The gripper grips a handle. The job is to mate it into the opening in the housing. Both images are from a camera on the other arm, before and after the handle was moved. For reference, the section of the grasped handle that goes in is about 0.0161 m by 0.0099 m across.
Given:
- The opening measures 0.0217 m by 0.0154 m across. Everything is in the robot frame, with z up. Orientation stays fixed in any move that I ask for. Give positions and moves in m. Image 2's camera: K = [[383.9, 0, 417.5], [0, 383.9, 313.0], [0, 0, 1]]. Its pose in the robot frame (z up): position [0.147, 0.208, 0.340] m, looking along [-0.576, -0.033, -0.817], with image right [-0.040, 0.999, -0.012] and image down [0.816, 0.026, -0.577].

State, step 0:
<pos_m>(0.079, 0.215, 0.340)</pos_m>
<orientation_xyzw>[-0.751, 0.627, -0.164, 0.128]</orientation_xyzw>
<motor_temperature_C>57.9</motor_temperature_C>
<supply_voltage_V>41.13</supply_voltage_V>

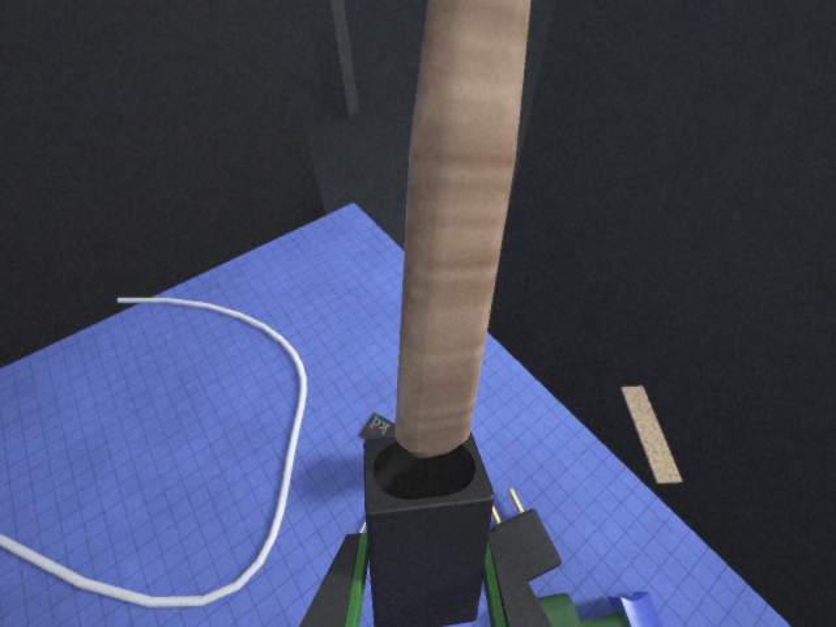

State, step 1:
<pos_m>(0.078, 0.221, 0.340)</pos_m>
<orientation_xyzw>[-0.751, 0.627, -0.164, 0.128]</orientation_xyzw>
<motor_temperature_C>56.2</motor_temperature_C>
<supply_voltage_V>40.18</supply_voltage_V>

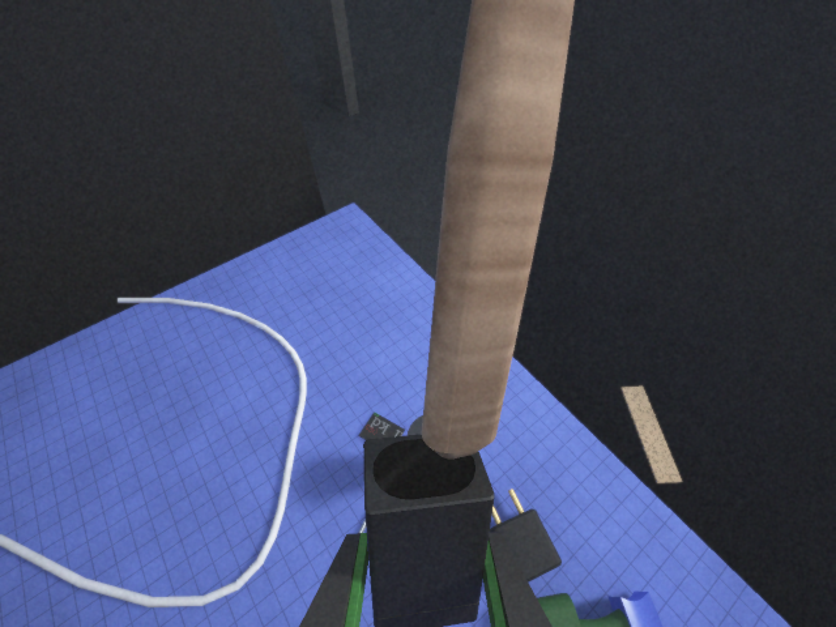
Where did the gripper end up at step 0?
(0.079, 0.215, 0.340)

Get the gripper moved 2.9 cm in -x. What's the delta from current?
(-0.029, 0.000, 0.000)
